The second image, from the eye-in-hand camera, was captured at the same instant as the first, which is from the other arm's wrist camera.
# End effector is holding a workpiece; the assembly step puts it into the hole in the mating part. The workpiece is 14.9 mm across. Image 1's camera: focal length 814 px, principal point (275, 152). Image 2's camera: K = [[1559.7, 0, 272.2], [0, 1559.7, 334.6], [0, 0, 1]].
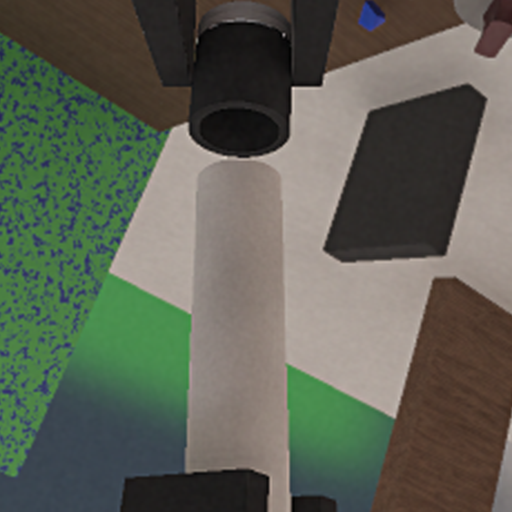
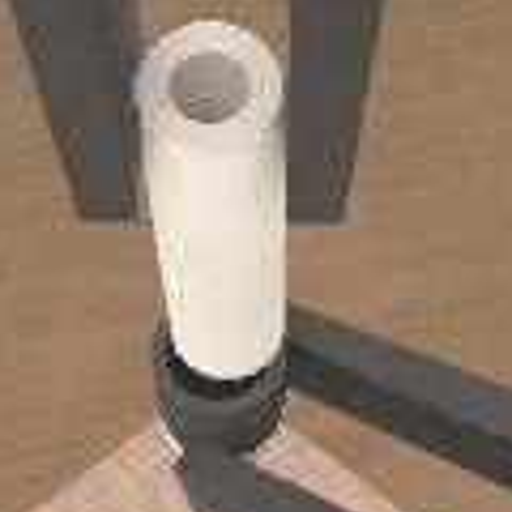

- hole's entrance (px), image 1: (239, 131)
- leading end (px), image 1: (239, 181)
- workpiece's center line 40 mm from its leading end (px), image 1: (237, 410)
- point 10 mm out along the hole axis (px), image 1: (236, 177)
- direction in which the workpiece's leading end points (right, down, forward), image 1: [-0.02, -0.84, 0.54]
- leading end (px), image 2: (227, 325)
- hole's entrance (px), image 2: (218, 350)
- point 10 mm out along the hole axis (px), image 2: (216, 320)
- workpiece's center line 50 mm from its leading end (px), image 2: (213, 146)
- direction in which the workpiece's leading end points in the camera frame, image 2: [0.00, 0.37, 0.93]
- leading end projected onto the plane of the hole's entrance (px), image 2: (229, 361)
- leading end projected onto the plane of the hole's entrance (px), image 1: (242, 124)
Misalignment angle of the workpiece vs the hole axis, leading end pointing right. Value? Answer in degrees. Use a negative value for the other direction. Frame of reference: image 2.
0
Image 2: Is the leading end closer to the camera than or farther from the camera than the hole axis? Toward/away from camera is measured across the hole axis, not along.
closer
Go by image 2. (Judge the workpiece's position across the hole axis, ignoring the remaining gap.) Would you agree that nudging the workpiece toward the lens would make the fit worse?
Yes
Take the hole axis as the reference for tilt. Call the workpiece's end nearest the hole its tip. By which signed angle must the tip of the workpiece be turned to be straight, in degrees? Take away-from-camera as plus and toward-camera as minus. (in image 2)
-3°
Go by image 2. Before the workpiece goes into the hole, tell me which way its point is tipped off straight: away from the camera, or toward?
Away
